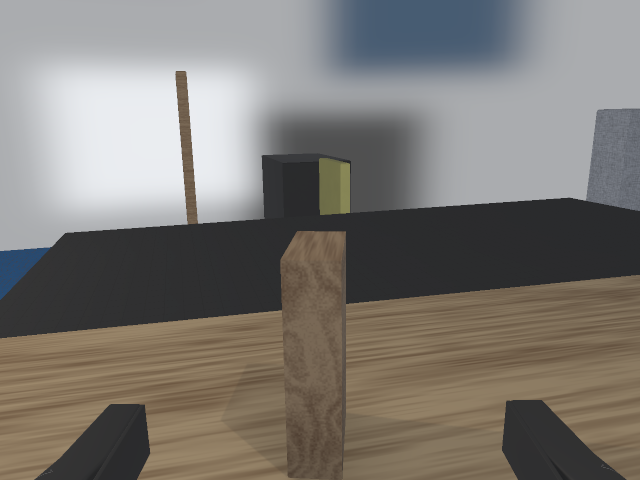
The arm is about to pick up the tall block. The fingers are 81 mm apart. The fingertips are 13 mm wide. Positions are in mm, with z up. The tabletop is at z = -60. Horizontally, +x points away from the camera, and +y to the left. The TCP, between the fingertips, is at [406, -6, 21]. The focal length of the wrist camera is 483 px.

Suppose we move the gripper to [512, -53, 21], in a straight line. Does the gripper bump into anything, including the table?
Yes

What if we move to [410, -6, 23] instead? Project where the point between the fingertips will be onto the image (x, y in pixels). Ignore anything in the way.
[325, 410]
